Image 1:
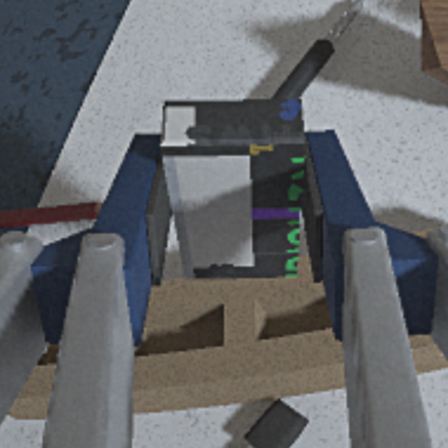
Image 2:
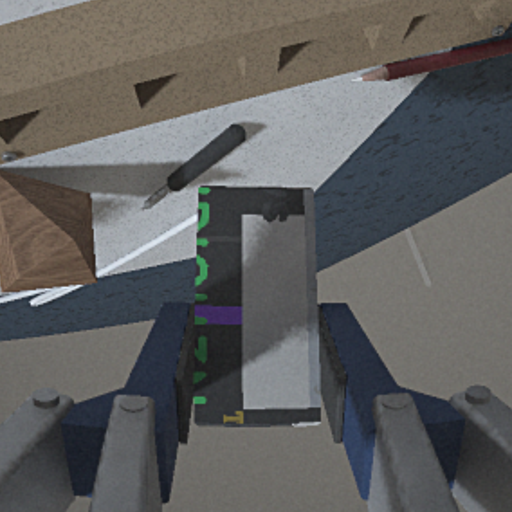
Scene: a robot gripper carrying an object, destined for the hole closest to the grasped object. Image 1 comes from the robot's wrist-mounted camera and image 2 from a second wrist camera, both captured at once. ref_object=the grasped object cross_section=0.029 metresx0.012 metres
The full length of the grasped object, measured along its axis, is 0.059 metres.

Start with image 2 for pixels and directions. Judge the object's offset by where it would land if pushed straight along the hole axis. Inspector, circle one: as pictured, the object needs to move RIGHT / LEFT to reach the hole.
Left

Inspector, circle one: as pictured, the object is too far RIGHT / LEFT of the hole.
Right

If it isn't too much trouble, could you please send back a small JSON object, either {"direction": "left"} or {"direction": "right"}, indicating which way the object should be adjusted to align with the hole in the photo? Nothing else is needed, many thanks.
{"direction": "left"}

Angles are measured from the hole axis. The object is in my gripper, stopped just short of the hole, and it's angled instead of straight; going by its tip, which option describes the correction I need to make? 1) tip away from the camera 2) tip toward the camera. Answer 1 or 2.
2

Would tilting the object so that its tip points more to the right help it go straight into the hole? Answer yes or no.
no
